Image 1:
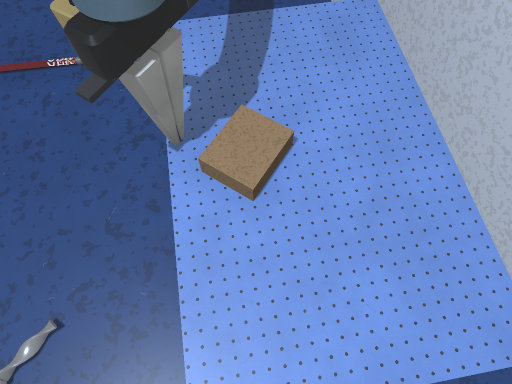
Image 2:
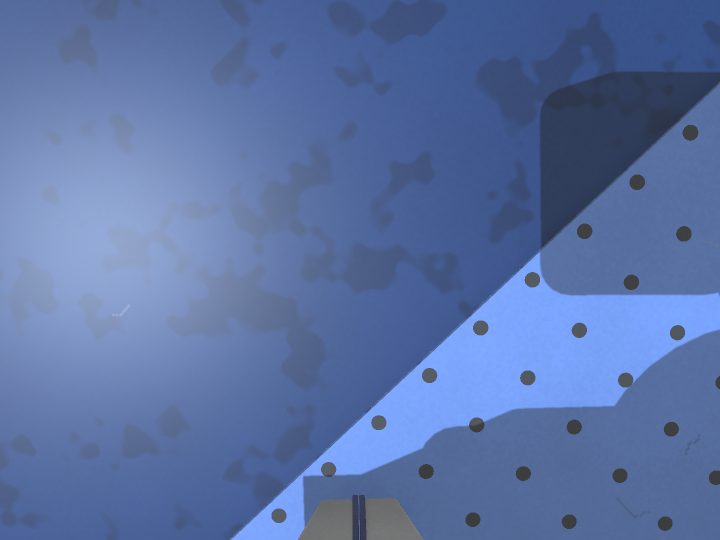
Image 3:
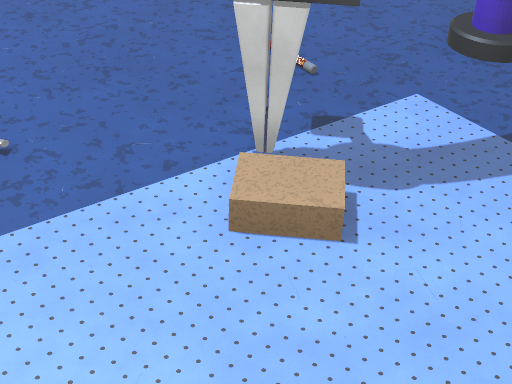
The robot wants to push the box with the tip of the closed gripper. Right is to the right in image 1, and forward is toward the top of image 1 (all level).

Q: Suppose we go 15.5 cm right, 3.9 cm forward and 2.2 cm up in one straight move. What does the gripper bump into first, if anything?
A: The box
